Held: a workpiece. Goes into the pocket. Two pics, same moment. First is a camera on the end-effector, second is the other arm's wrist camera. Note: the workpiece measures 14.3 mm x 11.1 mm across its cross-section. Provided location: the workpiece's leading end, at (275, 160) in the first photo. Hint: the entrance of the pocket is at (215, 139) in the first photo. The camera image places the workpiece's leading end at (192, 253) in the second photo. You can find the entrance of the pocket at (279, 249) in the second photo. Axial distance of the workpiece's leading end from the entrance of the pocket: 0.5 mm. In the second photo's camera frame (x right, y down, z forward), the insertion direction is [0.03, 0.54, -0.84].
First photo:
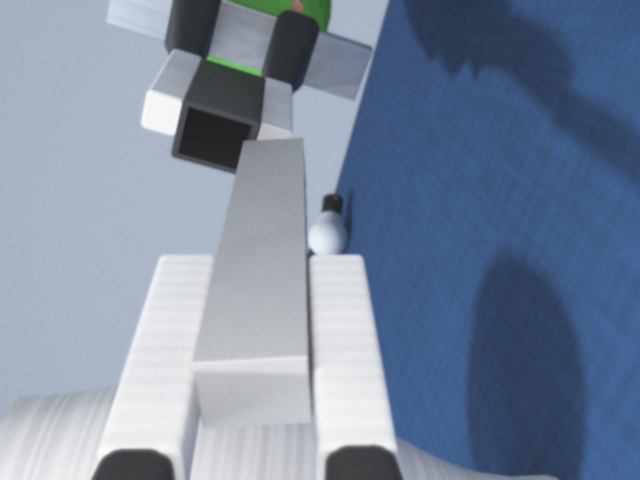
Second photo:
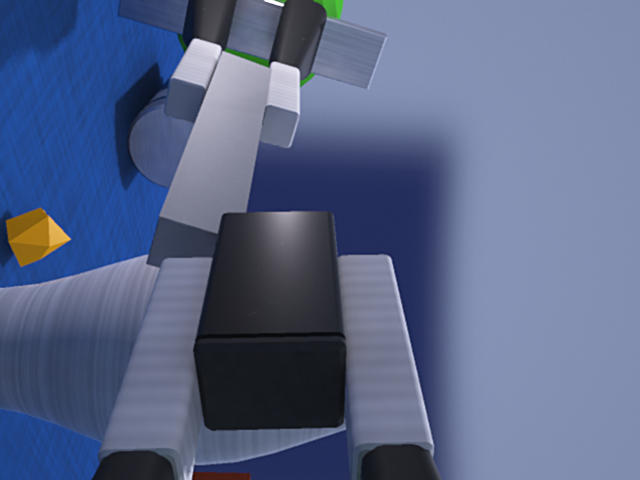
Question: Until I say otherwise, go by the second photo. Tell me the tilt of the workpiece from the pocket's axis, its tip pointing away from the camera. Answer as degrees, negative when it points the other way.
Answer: 4
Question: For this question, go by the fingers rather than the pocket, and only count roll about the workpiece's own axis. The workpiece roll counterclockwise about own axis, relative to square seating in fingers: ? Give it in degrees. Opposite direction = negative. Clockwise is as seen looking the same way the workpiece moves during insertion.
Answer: 4
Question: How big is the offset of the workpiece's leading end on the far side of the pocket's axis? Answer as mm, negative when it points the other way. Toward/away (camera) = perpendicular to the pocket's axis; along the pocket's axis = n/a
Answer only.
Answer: 4
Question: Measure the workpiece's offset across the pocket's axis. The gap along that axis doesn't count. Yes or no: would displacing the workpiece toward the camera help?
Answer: Yes
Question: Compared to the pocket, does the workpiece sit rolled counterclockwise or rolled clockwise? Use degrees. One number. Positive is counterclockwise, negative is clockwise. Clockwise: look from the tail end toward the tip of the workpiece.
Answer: 21
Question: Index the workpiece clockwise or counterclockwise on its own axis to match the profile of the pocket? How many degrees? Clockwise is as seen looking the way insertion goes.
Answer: 21° clockwise
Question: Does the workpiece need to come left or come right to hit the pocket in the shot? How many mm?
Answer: Right, 15 mm
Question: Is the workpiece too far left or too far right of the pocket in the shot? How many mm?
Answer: Left, 15 mm
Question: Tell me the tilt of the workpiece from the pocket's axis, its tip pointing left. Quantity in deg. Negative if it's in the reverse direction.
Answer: 1
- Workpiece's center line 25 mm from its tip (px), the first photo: (271, 204)
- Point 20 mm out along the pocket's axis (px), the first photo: (205, 177)
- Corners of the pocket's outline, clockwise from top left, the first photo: (188, 106), (253, 125), (240, 170), (177, 153)
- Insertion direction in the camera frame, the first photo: [-0.04, -0.54, 0.84]
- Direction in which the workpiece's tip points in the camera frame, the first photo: [-0.03, -0.48, 0.88]
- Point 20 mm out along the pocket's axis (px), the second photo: (281, 195)
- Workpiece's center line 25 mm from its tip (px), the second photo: (213, 180)
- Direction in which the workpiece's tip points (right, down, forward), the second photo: [0.00, 0.59, -0.81]
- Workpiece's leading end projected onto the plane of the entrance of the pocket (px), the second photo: (192, 254)
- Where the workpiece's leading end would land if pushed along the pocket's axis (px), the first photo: (275, 159)
